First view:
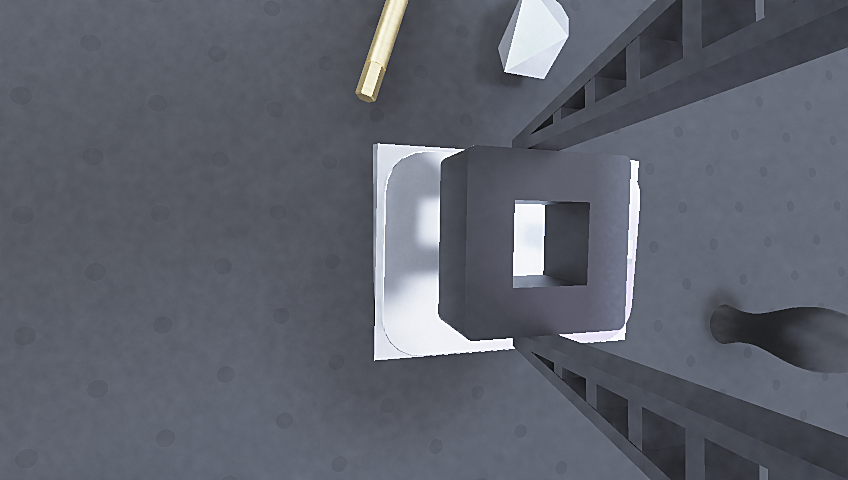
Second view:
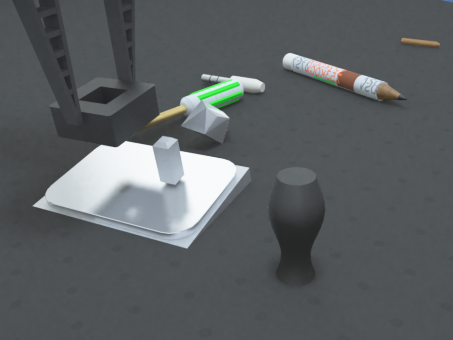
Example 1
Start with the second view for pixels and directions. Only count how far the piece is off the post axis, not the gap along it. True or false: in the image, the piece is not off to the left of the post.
False

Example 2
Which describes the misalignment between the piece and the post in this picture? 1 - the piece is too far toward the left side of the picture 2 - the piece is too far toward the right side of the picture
1

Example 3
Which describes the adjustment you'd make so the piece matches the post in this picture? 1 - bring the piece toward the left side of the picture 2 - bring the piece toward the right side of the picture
2

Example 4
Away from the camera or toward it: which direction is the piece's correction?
Toward the camera.

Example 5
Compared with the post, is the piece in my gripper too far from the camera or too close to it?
It's too far from the camera.

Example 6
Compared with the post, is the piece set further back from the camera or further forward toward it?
Further back

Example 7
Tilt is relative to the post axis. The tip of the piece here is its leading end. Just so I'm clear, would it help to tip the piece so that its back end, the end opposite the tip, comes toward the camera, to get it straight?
Yes

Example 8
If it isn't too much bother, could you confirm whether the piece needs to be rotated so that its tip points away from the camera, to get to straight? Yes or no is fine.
Yes

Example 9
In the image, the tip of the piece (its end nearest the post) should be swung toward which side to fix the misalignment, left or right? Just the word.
right

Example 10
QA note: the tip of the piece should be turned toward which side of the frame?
Right

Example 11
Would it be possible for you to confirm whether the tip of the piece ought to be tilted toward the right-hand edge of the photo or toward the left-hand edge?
It ought to be tilted toward the right-hand edge.
